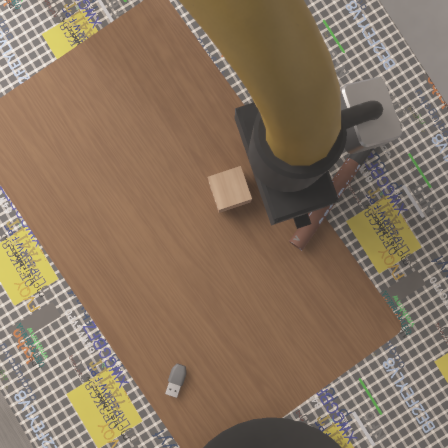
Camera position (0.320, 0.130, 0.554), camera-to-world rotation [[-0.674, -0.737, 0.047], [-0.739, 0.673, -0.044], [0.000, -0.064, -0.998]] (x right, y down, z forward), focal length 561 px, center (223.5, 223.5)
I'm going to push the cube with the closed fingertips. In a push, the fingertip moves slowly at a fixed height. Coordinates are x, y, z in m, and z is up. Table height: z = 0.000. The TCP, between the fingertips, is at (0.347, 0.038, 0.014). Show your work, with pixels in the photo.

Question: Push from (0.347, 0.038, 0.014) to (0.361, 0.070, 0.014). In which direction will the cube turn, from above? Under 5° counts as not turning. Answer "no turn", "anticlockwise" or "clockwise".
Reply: Center of mass: (229, 190)
Path: (274, 175) to (240, 186)
The line of the push goes through the center of mass.
That leaves almost no lever to turn it.
Answer: no turn
